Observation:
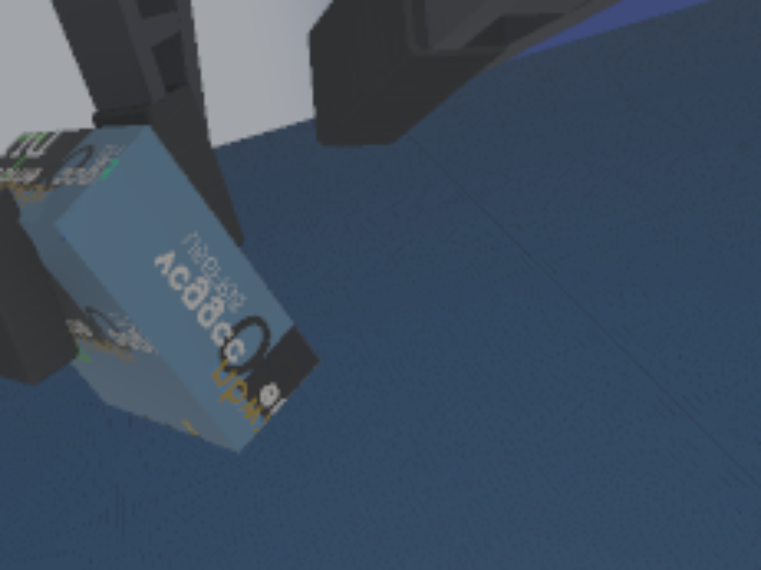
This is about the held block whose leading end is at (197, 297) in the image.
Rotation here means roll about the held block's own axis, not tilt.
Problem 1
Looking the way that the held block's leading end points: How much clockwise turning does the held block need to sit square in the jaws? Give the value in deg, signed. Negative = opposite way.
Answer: -16
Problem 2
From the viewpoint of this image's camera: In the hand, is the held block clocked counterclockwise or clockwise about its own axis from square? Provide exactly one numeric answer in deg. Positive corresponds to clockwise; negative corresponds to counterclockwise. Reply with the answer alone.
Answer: -16
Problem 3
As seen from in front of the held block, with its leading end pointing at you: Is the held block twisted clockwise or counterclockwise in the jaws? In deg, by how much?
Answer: counterclockwise, 16 degrees
